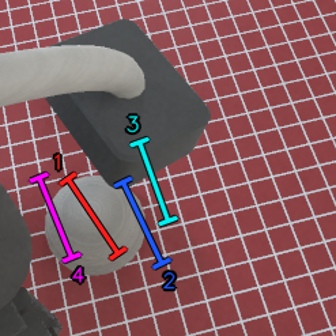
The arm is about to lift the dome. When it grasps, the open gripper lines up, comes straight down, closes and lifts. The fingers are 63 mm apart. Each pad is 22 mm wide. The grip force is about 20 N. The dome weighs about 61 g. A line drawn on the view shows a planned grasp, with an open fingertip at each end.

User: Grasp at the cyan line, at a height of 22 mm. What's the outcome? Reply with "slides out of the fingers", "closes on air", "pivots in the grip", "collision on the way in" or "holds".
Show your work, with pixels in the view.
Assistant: Open fingertips: [139, 142] and [168, 220]
Way in: clear.
Between the pads: nothing. They close 8 mm to the side of it.
Answer: closes on air
